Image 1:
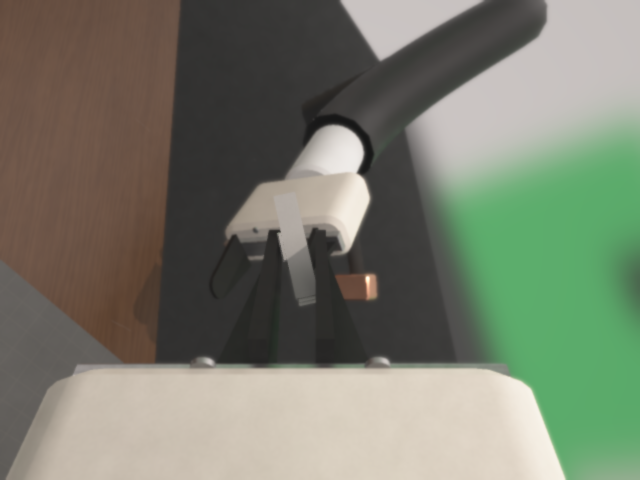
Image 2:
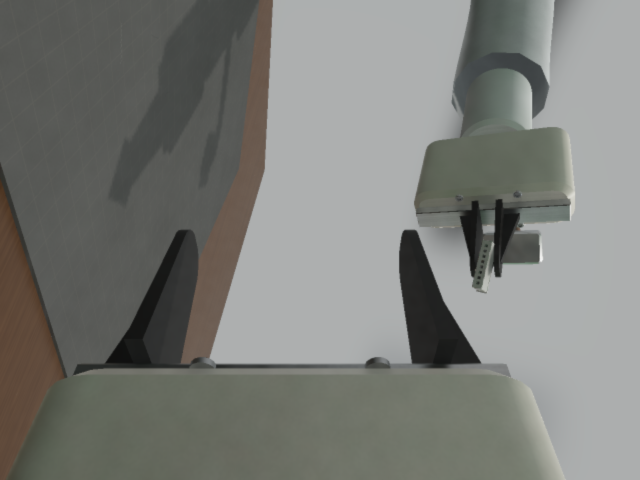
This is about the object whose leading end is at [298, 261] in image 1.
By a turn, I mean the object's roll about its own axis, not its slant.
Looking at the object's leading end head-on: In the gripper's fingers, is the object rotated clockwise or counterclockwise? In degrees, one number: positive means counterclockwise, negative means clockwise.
-13
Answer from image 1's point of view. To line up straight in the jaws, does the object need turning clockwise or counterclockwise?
Clockwise
